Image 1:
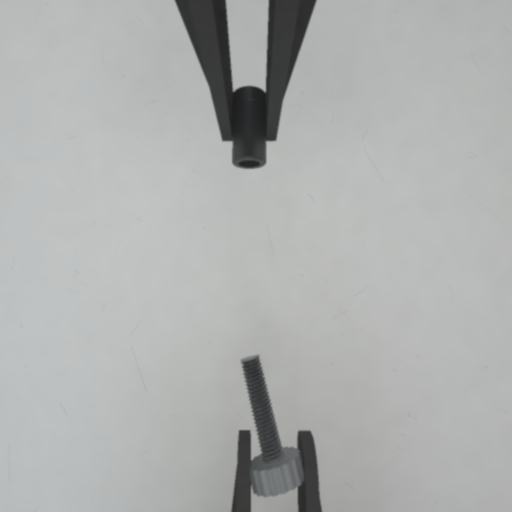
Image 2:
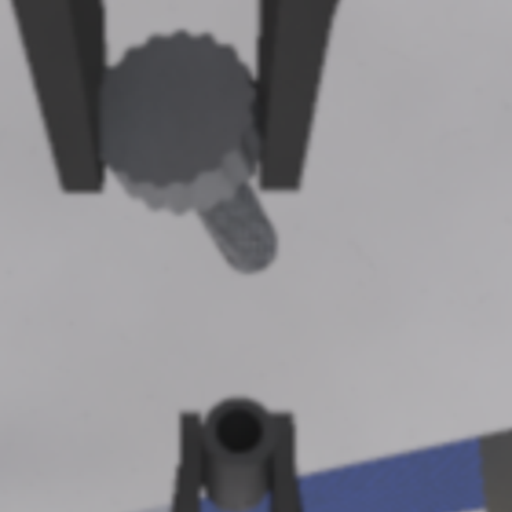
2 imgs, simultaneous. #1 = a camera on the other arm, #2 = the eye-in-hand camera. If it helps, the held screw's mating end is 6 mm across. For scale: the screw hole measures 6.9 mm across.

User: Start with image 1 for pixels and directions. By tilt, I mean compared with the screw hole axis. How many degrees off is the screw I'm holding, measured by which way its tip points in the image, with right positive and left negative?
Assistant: -14°

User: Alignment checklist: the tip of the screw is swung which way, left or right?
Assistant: left

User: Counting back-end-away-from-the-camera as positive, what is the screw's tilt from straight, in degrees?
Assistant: -5 degrees

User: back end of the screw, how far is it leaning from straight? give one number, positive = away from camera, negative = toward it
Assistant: -5°
